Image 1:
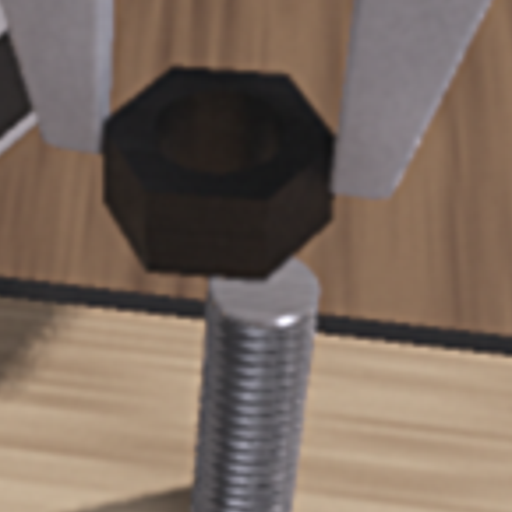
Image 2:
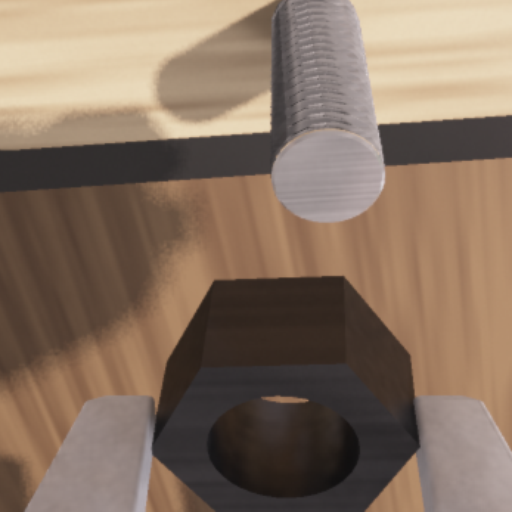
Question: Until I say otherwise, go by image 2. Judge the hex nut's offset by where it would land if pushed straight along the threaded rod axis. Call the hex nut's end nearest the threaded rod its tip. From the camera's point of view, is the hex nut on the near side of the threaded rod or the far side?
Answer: The far side.

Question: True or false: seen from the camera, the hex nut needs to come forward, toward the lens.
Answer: True

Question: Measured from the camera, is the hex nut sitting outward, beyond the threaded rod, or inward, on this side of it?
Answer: Outward

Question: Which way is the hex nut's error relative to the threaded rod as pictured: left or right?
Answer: Left

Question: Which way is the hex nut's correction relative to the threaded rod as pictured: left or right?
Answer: Right

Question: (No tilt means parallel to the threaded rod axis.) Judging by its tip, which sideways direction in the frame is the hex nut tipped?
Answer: Right

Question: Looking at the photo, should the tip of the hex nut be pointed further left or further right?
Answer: It should be pointed further left.

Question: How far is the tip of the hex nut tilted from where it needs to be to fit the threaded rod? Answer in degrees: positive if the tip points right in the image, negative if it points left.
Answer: +2°
